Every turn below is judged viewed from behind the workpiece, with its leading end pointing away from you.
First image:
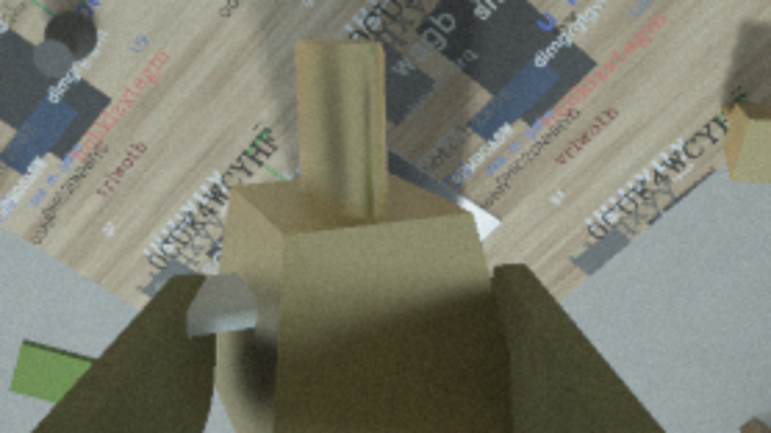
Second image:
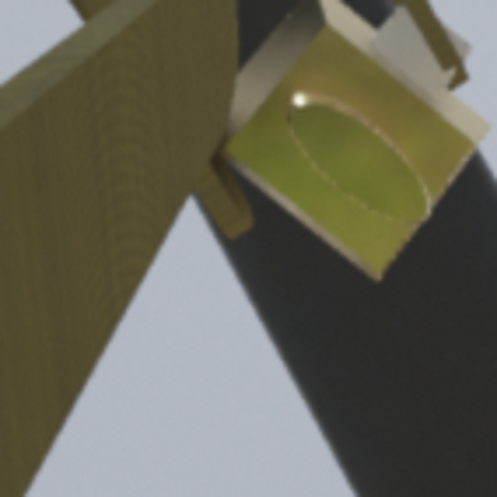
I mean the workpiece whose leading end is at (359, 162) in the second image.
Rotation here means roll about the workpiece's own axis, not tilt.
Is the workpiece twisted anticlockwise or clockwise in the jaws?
clockwise

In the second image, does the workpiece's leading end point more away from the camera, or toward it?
toward
